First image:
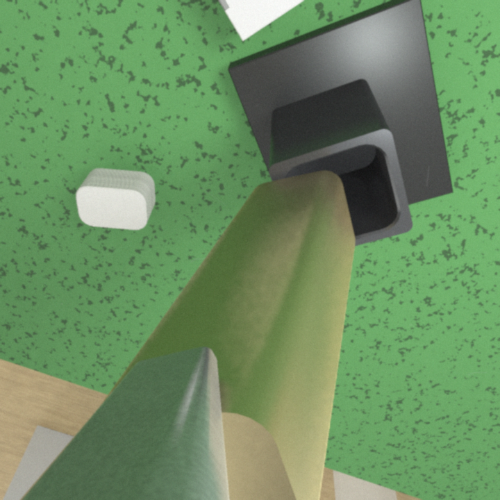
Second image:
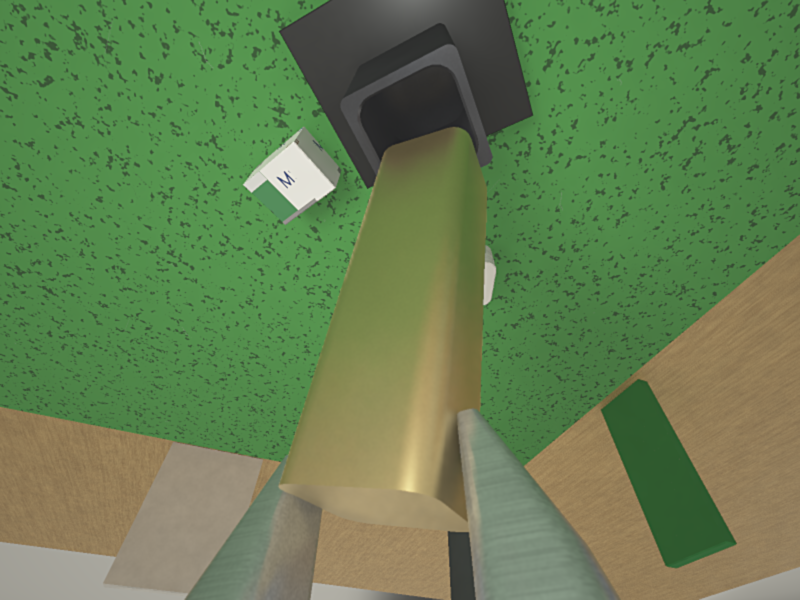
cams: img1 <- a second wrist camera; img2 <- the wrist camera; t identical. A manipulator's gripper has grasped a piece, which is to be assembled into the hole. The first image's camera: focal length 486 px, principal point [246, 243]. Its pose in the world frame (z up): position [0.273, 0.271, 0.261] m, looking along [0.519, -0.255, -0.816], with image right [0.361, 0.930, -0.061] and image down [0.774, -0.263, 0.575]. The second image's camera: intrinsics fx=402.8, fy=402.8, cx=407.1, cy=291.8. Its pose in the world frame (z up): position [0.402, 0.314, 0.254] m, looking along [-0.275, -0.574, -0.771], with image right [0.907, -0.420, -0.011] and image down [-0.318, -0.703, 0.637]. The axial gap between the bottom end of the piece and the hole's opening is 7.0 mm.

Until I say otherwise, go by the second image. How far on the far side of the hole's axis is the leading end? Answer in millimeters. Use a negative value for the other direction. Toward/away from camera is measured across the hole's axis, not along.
+17

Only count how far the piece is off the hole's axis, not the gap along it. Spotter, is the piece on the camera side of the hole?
No

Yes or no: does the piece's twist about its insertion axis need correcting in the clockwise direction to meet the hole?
No

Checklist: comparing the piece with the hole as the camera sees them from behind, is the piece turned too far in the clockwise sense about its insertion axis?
Yes

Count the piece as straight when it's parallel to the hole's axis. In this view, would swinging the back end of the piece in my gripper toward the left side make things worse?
Yes

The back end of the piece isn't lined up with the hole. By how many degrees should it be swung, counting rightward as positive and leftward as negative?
+9°

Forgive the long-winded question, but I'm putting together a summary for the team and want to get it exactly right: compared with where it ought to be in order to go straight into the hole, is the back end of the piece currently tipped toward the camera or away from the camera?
Away

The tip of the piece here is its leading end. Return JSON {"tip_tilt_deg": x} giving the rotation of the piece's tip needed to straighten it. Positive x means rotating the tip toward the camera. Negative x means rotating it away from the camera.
{"tip_tilt_deg": -11}

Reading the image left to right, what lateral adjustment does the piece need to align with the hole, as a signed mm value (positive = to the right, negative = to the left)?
-6 mm

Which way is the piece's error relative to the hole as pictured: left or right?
Right
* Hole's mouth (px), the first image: [342, 199]
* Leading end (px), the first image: [303, 219]
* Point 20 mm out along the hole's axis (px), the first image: [347, 225]
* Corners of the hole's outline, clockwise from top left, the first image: [280, 172], [381, 140], [401, 225], [309, 249]
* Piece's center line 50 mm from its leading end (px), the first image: [280, 278]
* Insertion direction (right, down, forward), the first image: [0.06, -0.58, 0.82]
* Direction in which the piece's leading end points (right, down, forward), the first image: [0.25, -0.43, 0.86]
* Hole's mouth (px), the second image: [419, 133]
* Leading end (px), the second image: [435, 176]
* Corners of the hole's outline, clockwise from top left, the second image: [352, 107], [447, 58], [481, 156], [396, 193]
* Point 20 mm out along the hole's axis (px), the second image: [419, 150]
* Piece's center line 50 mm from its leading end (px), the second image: [422, 258]
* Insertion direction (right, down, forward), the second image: [0.01, -0.64, 0.77]
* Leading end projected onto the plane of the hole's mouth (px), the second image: [435, 169]
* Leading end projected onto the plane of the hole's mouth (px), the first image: [302, 211]
